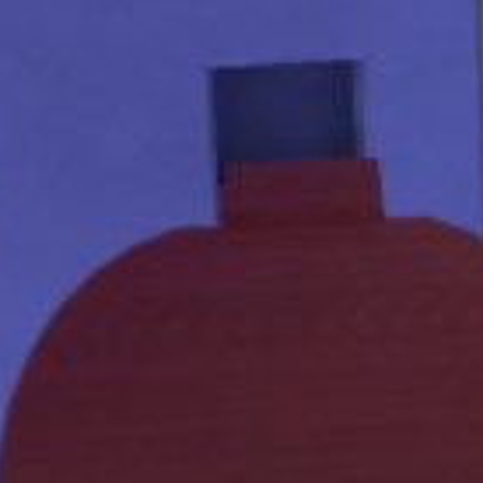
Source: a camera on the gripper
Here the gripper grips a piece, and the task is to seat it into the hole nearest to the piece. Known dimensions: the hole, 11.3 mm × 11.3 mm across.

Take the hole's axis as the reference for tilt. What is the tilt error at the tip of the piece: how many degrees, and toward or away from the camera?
5° away from the camera
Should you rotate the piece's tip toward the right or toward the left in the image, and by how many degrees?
Toward the left, 3°
